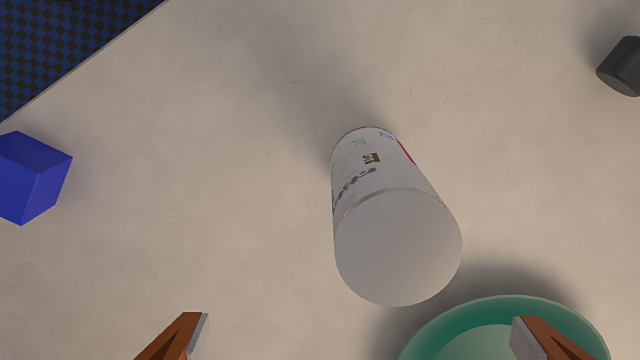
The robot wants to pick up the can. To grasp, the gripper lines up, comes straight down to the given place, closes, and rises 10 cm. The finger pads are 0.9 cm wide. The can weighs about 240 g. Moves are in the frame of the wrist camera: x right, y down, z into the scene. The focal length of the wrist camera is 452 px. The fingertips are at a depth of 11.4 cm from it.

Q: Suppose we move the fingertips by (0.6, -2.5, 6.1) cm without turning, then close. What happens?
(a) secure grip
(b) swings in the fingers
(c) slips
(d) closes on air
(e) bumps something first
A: d

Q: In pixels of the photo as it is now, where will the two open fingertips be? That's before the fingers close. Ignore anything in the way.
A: (264, 210) and (460, 212)

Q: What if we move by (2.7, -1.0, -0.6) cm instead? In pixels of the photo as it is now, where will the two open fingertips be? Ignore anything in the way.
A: (314, 293) and (630, 296)

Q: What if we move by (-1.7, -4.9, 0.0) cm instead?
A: (141, 132) and (442, 135)

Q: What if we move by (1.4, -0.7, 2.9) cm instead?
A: (277, 275) and (517, 278)
